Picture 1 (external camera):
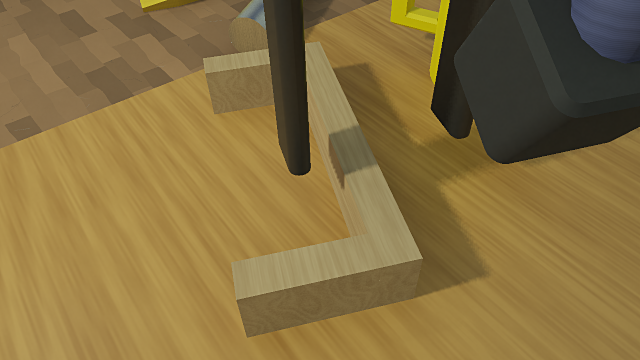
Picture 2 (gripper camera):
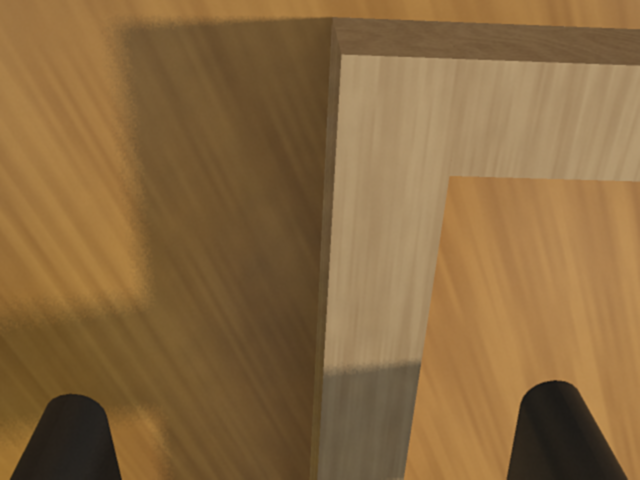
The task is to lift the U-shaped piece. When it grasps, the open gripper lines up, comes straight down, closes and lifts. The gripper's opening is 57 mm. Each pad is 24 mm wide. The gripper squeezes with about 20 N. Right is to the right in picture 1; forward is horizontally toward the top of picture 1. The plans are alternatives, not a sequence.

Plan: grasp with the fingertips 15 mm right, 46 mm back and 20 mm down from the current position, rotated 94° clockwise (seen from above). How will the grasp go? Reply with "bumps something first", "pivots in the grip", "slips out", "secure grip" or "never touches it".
bumps something first

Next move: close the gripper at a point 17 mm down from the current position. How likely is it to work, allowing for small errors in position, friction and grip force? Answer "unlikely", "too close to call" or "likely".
likely

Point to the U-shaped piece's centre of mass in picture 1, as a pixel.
[315, 153]

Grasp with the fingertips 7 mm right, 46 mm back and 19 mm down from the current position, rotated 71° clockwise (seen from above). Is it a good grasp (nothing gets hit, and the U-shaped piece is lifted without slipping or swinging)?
No
